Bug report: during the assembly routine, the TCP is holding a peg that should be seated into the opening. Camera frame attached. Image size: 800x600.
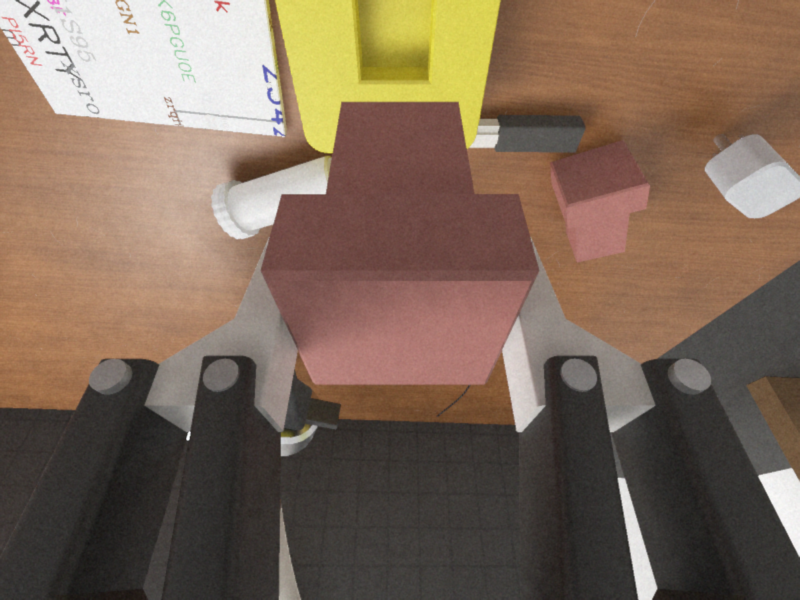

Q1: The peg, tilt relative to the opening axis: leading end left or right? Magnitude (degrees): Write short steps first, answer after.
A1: Leading end at (400,151)
50 mm back along its center line: (400,313)
If it were straight, that would be at (399,313)
The difference has a component of 0.8 px right
At about 5.47 px/mm, that's 0.8 / 5.47 = 0.1 mm
Its rear end leans asin(0.1 / 50) = 0° that way
Final answer: 0°
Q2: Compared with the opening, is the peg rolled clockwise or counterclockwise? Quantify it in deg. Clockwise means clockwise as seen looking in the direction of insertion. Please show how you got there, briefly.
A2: Across its leading end, its midline runs from (352,151) to (447,151)
Matched to the opening, that would run from (352,151) to (447,151)
So it's rolled about 0°
Final answer: 0°
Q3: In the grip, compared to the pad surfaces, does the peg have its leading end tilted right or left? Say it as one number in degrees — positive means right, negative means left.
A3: 0
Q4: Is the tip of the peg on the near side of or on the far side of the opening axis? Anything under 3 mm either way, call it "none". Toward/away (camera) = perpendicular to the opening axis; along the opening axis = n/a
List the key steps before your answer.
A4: Leading end at (400,151), opening at (394,43)
Gap along the axis ≈ 70.0 mm
Pushed straight in, it lands at (400,37)
Its miss has a component of 5.9 px to the near side
Scale that way ≈ 3.09 px/mm
Offset = 5.9 / 3.09 = 1.9 mm
Final answer: none
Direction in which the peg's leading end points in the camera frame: [0.00, -0.82, 0.58]
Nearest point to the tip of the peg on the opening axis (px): (391,157)
